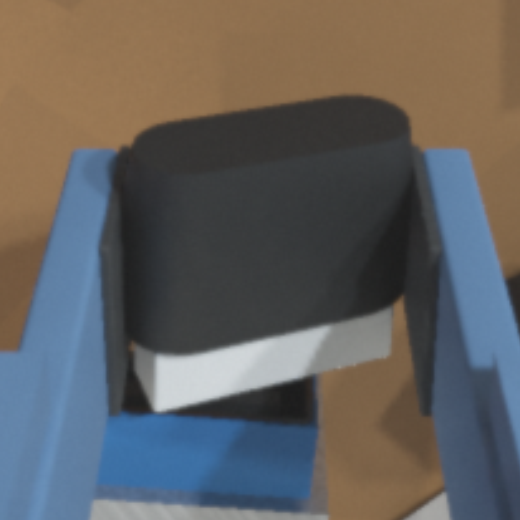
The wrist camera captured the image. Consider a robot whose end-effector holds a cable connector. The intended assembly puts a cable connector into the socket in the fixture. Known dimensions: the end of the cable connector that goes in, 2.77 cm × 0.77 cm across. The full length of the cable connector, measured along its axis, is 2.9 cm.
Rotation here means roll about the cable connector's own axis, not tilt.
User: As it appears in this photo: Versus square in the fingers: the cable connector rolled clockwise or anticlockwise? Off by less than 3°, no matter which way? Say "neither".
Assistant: Anticlockwise
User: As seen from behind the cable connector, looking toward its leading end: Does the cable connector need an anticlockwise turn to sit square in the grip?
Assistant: No
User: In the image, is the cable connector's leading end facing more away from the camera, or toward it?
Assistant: Away
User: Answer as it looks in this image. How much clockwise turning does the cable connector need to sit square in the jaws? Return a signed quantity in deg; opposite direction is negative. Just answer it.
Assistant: 22
